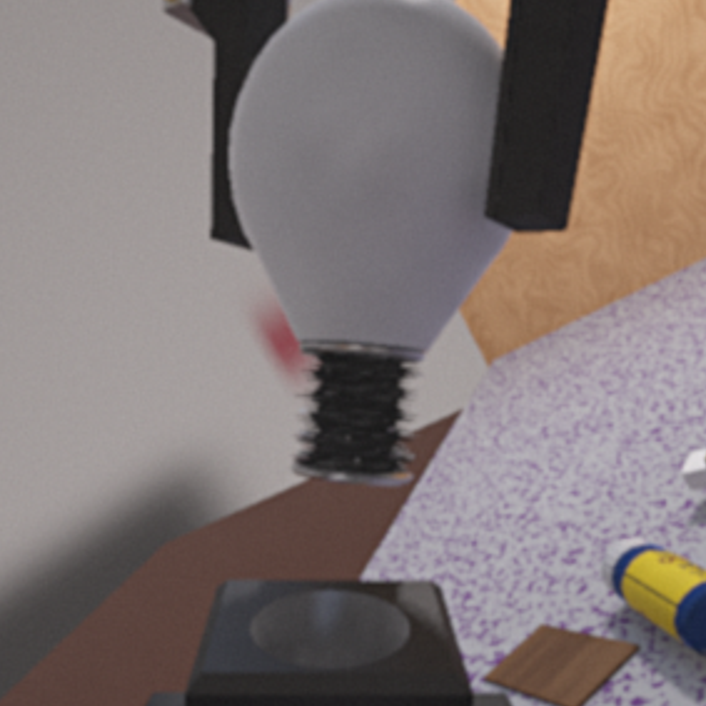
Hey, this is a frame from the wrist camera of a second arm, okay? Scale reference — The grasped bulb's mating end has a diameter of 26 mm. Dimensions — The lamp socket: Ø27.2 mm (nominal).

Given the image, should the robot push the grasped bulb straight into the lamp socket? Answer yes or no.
No. Tilt the grasped bulb's tail end 5° left and 12° towards the camera, pivoting on its leading end. Move the grasped bulb 4 mm left and 35 mm towards the camera. Then push it straight in.
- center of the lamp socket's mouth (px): [330, 625]
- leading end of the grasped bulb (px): [351, 477]
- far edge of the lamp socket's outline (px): [331, 590]
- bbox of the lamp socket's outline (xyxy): [250, 590, 409, 667]
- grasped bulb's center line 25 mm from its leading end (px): [362, 351]
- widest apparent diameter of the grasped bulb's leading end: 114 px
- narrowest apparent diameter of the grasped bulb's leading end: 12 px
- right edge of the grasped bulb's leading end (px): [408, 481]
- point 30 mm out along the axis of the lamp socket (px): [330, 456]
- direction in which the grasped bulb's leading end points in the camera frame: [-0.08, 0.98, 0.20]
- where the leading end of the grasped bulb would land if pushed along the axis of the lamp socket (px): [350, 546]
